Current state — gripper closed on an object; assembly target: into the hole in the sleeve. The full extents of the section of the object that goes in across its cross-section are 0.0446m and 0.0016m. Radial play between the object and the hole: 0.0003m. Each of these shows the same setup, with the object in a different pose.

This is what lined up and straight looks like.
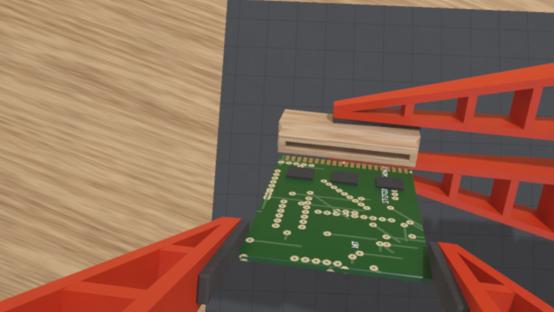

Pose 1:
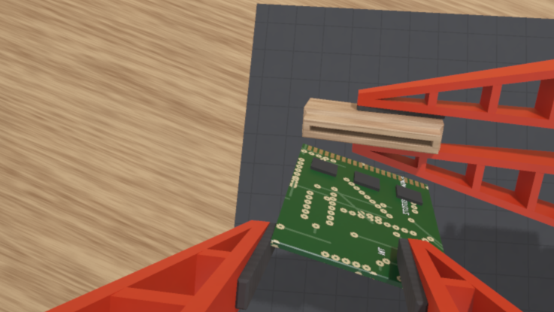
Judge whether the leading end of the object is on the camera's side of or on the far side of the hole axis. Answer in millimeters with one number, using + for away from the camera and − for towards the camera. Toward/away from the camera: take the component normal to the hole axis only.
5.3

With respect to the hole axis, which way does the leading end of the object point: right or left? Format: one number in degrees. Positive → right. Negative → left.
-3

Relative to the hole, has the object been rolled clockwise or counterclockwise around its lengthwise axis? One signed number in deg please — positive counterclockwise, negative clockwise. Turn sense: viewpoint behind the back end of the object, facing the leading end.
-13

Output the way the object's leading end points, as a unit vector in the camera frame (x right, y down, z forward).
[0.09, -0.35, 0.93]

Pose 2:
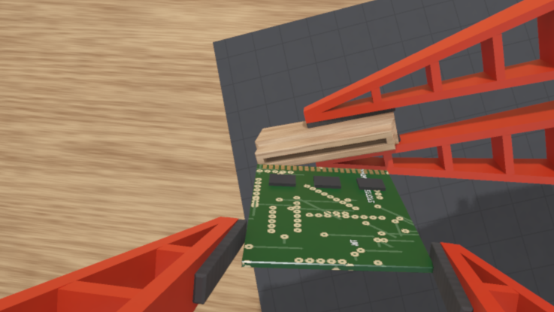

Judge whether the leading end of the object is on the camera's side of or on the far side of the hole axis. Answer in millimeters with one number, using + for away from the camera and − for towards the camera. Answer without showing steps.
2.3

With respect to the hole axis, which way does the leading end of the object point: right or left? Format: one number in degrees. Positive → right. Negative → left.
-8

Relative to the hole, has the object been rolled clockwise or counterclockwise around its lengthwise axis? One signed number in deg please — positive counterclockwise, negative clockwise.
-17

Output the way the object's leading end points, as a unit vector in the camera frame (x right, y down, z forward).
[-0.07, -0.31, 0.95]

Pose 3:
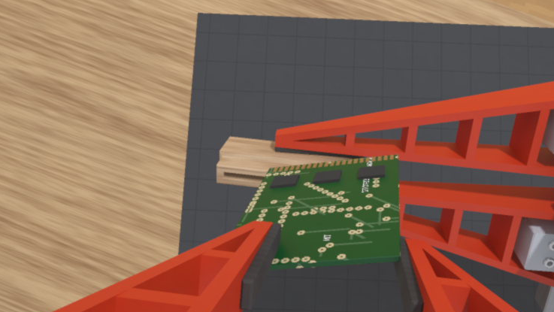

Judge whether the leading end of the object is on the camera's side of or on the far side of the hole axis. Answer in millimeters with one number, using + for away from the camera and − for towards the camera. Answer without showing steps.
-13.8

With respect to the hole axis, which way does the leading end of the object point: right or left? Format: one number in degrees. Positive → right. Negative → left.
3

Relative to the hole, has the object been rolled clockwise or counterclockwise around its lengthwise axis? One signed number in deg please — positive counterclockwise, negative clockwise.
15

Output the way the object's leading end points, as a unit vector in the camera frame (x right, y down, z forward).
[0.14, -0.34, 0.93]

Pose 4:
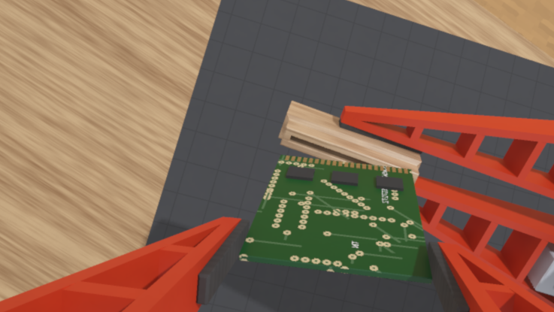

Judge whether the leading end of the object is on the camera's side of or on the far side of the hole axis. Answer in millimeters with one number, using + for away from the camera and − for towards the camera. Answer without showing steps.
-1.9

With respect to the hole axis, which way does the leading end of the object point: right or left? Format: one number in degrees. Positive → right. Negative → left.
2

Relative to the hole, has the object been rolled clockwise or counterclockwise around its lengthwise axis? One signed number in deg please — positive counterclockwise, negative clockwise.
15

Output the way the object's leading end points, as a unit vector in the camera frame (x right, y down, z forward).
[0.09, -0.35, 0.93]

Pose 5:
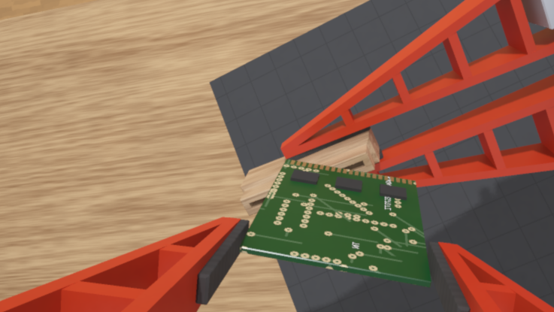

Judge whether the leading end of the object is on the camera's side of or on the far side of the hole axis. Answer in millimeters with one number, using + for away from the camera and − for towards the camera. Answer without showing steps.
-10.3

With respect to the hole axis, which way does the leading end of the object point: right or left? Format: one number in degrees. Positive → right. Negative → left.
2

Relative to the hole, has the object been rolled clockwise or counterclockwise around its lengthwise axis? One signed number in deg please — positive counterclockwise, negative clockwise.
-32

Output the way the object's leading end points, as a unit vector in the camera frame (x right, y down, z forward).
[0.12, -0.29, 0.95]

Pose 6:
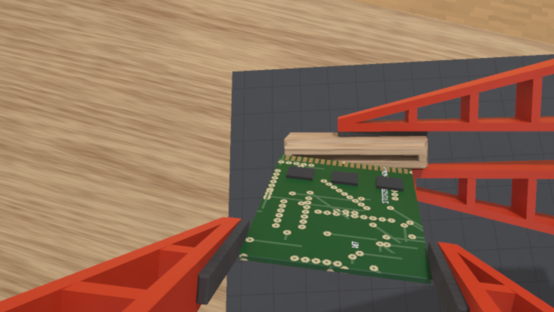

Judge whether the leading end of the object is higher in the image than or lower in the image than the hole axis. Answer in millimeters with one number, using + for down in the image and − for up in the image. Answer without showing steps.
0.3

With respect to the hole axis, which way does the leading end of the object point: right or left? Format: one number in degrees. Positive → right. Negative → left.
0

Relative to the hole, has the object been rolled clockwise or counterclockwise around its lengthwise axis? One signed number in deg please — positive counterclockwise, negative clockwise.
-7

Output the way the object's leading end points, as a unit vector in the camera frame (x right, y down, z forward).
[0.09, -0.35, 0.93]

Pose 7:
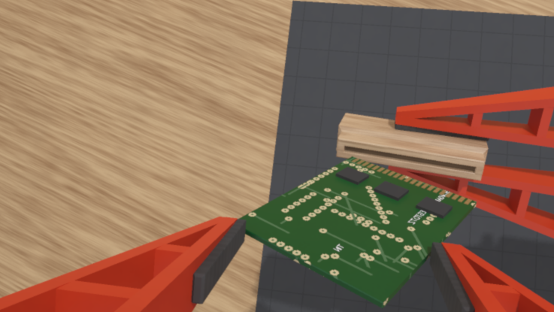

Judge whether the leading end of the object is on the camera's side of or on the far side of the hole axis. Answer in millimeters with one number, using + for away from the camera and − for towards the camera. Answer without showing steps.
1.9

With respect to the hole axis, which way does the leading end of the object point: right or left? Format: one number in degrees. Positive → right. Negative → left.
24

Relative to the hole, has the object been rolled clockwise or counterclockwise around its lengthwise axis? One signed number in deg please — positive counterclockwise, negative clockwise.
0

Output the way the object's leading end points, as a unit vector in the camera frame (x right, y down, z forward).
[0.59, -0.25, 0.77]
